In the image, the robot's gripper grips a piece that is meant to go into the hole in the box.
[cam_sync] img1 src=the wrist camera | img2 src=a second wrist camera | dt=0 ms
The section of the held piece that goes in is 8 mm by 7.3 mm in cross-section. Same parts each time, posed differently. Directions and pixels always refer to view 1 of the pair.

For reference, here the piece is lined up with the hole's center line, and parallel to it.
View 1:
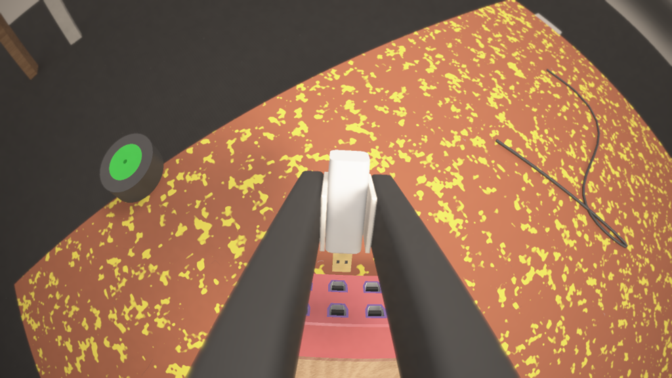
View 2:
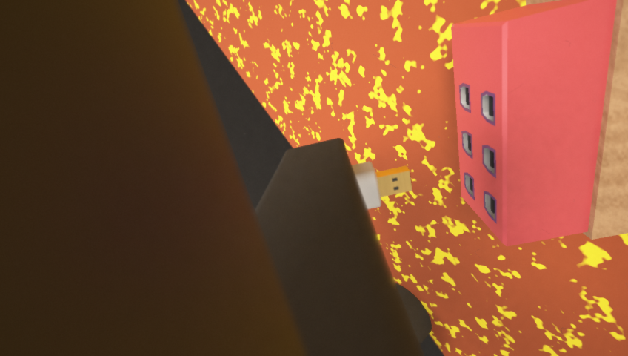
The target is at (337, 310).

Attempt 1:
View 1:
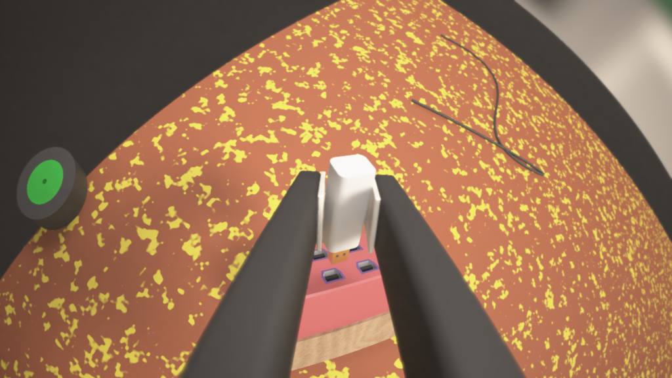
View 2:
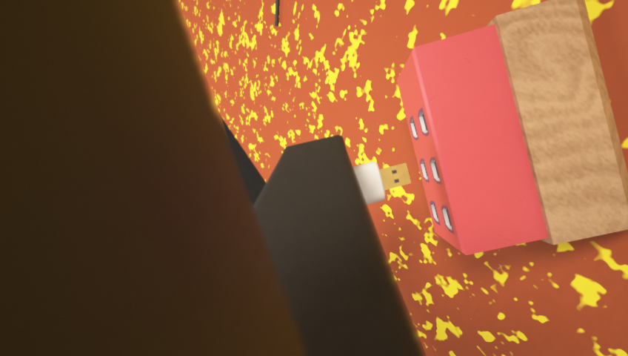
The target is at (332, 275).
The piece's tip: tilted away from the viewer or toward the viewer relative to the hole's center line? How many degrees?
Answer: Away, 14°
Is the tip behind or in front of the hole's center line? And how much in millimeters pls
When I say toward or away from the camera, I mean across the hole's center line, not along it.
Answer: Behind, 0.2 mm
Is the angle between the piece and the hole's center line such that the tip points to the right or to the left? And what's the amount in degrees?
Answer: Left, 6°
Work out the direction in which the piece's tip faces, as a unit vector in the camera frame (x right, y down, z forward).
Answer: [-0.12, 0.78, 0.62]

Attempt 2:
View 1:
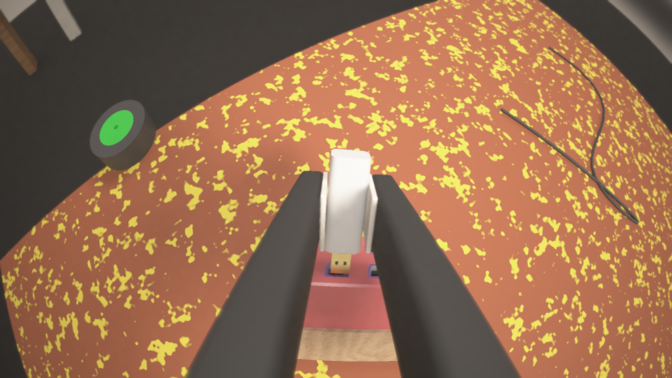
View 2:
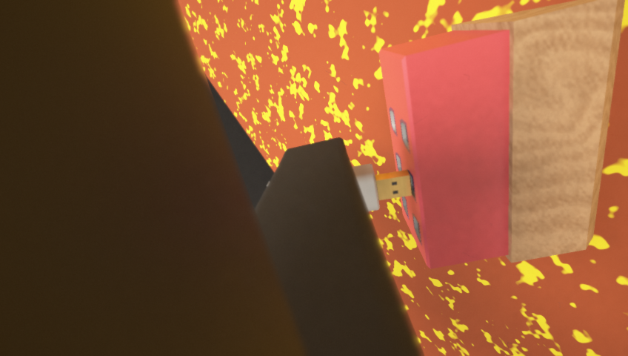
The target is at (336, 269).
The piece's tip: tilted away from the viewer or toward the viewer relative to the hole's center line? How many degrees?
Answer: Toward, 4°
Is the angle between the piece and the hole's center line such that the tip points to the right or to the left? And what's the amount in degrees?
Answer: Left, 1°
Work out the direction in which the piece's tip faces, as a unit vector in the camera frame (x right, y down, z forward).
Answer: [-0.08, 0.93, 0.35]

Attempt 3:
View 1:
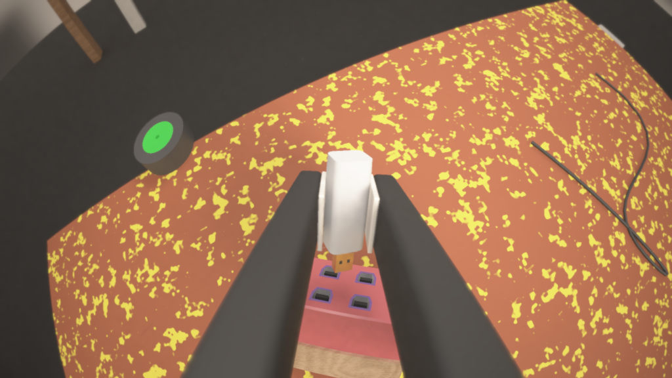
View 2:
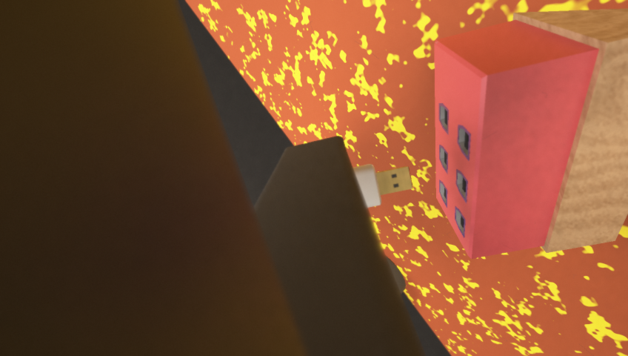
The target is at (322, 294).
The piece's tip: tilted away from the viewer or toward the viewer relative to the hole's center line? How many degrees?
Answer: 0°
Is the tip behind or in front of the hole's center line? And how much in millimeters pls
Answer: In front, 0.5 mm
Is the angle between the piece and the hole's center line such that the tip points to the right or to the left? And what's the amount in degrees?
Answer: 0°
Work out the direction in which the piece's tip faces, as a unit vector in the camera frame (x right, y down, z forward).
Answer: [-0.06, 0.91, 0.42]

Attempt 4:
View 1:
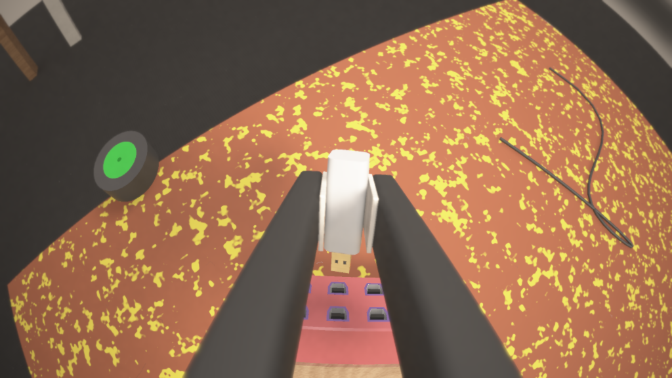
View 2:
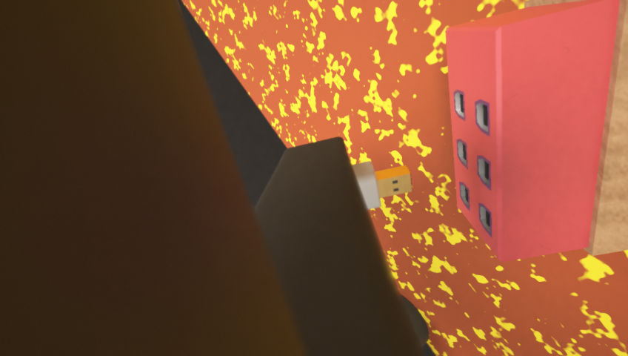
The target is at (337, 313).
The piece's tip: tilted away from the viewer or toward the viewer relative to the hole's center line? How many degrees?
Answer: 0°
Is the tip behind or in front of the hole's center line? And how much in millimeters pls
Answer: Behind, 6.4 mm
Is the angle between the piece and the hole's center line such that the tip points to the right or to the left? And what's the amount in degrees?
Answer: 0°
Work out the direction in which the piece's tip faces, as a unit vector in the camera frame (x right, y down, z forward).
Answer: [-0.05, 0.91, 0.40]

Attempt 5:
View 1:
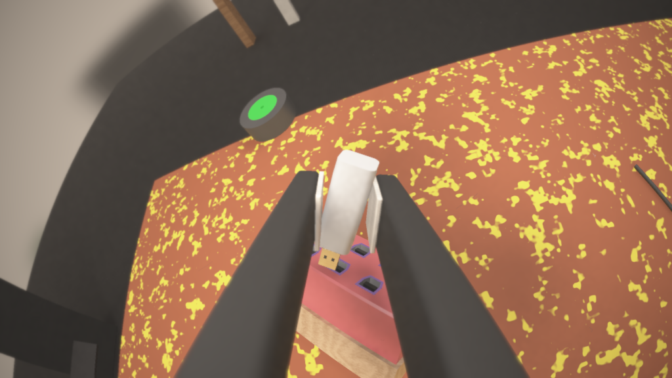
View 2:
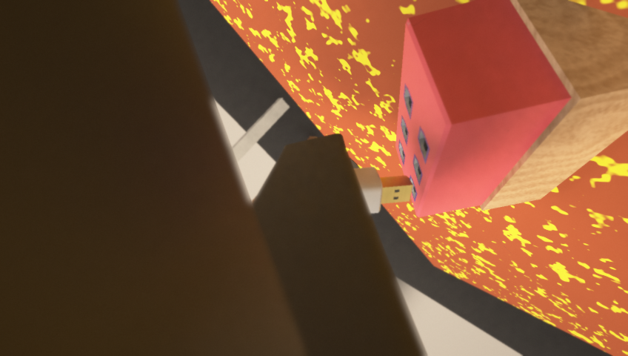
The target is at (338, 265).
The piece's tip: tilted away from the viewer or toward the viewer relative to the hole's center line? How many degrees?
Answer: Away, 5°
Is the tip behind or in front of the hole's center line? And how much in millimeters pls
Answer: In front, 4.4 mm
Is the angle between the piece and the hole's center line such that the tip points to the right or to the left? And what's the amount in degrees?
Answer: Left, 10°
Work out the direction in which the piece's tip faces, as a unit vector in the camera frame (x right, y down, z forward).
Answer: [-0.23, 0.85, 0.48]
